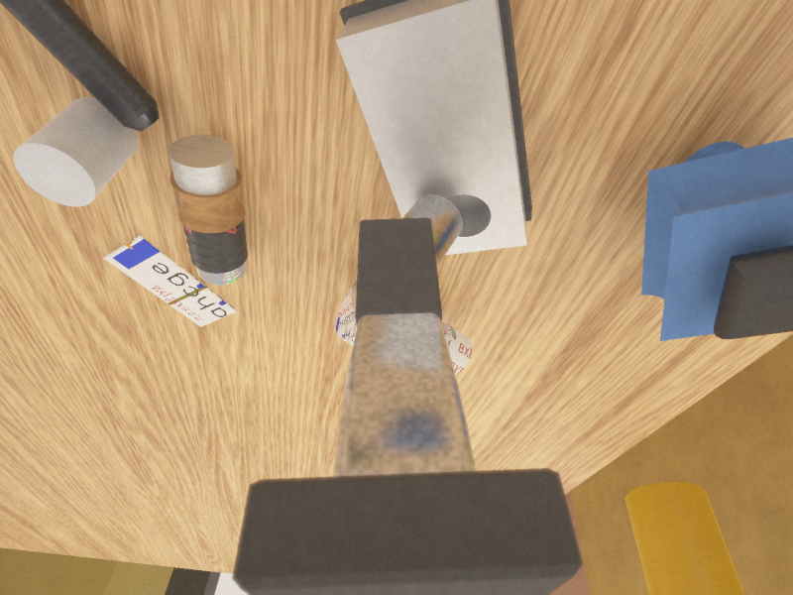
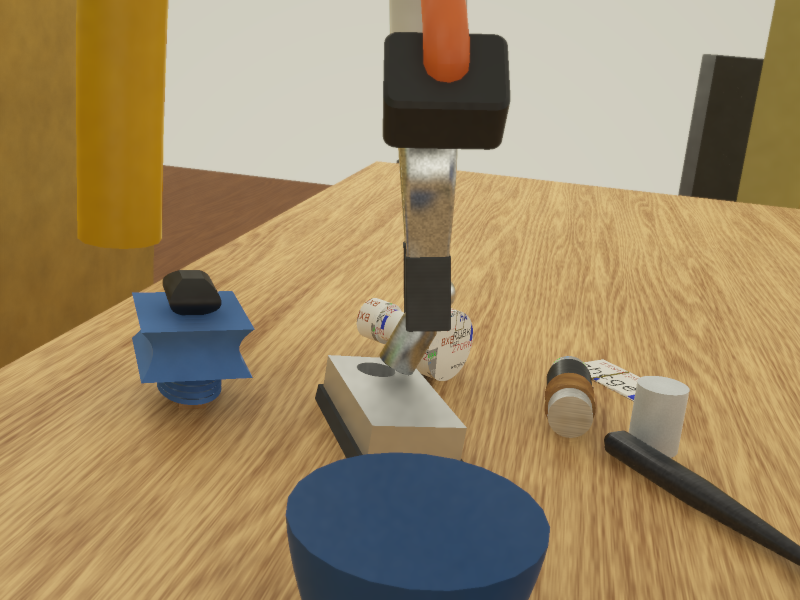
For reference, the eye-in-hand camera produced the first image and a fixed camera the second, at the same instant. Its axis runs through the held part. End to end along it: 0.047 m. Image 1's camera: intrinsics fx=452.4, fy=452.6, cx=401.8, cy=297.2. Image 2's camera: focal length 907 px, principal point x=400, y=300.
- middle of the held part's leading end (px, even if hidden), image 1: x=438, y=217
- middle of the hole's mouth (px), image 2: x=376, y=369
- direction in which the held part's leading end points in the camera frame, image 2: [-0.49, 0.84, 0.22]
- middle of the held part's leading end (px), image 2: x=395, y=364
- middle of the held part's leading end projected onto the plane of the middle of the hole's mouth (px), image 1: x=439, y=208
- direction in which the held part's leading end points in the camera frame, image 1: [0.48, -0.67, 0.57]
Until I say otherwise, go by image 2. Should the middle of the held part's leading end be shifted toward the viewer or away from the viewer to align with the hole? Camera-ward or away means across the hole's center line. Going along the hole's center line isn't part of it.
away
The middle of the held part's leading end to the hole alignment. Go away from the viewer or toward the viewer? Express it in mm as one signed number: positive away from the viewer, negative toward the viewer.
2.3
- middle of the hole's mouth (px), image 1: x=463, y=216
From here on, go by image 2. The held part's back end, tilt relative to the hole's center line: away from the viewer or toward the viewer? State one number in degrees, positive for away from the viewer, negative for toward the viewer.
1.2
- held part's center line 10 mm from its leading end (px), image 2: x=406, y=346
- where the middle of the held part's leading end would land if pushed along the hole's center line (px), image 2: x=393, y=374
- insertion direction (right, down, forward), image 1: [0.14, -0.75, 0.65]
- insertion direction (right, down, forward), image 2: [-0.16, 0.95, 0.26]
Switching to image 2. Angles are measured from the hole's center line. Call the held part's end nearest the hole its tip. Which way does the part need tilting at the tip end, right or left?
Right
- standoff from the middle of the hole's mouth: 4.7 mm
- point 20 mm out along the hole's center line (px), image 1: x=460, y=257
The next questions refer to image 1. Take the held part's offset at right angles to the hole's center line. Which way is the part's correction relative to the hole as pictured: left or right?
Right
